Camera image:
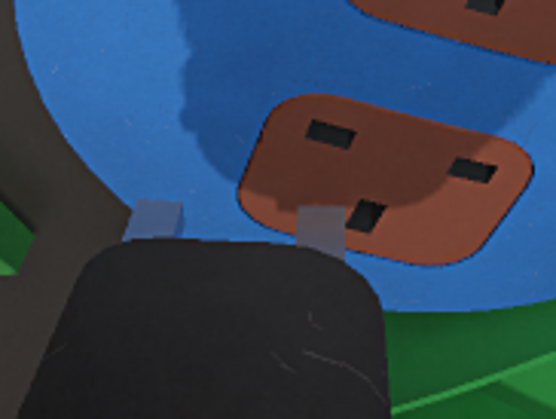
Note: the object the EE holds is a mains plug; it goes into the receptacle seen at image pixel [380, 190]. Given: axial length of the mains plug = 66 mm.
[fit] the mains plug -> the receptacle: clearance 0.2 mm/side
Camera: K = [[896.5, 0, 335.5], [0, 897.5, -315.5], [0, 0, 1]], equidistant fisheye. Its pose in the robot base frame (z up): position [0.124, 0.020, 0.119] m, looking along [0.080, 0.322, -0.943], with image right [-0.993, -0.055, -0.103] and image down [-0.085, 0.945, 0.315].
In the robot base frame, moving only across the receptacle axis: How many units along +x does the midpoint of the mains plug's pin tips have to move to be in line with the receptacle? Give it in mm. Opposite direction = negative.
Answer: -18.1

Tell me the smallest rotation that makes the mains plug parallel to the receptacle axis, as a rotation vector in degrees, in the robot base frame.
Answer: [-19, 5, 0]

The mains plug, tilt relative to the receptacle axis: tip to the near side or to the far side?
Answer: Far side

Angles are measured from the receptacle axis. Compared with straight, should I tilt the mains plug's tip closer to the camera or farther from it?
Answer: Closer to the camera.

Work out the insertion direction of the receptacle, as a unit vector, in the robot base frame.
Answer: [0.00, 0.00, -1.00]

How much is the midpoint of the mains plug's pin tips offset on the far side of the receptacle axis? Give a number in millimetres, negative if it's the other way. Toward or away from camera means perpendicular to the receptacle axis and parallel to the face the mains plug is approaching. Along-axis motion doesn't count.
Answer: 2.4

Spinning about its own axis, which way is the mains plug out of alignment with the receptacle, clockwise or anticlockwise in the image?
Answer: It's out anticlockwise.

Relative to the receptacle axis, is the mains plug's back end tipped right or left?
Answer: Right
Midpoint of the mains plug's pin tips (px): (243, 267)
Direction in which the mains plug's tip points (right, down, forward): [0.00, 0.00, 1.00]
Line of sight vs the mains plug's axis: 38 degrees
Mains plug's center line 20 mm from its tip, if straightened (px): (216, 383)
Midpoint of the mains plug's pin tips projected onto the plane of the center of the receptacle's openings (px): (262, 183)
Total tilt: 19 degrees
